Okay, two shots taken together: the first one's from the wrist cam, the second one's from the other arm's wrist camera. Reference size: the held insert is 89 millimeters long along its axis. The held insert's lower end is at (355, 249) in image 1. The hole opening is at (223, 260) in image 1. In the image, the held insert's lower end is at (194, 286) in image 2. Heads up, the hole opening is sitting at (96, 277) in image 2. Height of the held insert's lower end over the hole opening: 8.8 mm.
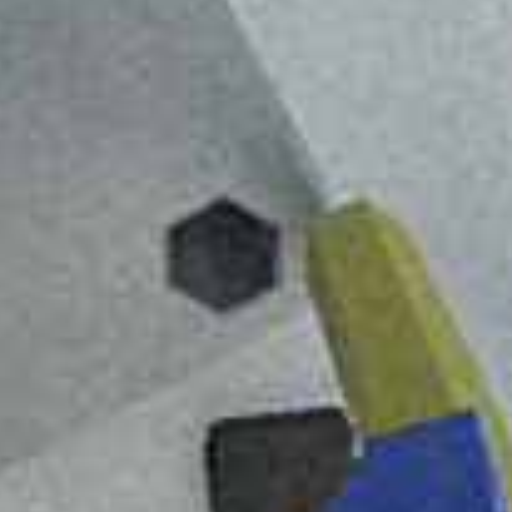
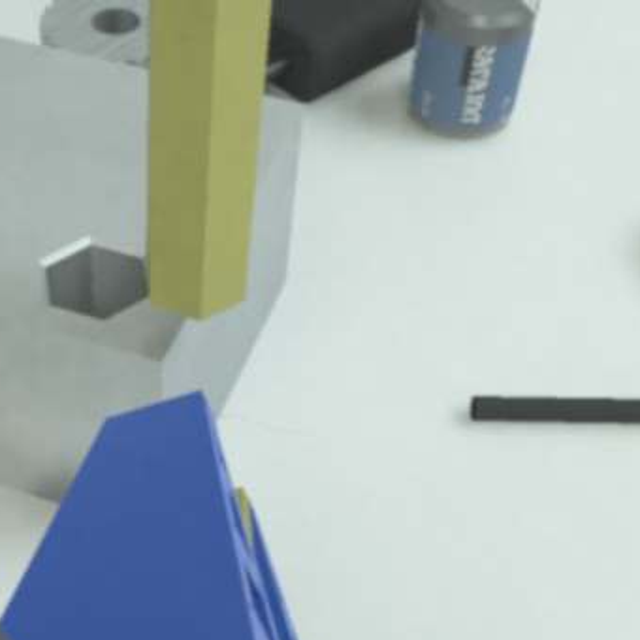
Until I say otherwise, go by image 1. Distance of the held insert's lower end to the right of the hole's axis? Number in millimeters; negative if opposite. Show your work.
Tip at (355, 249), hole at (223, 260)
Gap along the axis ≈ 8.8 mm
Pushed straight in, it lands at (346, 228)
Its miss has a component of 127.3 px to the right
Scale that way ≈ 6.1 px/mm
Offset = 127.3 / 6.1 = 20.9 mm
Answer: 20.9
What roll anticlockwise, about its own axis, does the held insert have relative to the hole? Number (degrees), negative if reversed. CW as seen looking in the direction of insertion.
-4
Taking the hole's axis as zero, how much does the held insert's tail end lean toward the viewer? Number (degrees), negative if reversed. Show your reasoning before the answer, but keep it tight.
Tip at (355, 249)
50 mm back along its center line: (414, 397)
If it were straight, that would be at (415, 401)
The difference has a component of 4.4 px toward the viewer
At about 6.58 px/mm, that's 4.4 / 6.58 = 0.7 mm
Its tail end leans asin(0.7 / 50) = 1° that way, so its tip points away from the viewer
Answer: 1
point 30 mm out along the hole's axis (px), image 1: (239, 342)
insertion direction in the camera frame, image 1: [-0.20, -0.54, 0.82]
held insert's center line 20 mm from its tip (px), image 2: (199, 188)
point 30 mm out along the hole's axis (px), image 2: (90, 135)
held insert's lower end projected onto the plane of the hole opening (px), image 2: (193, 325)
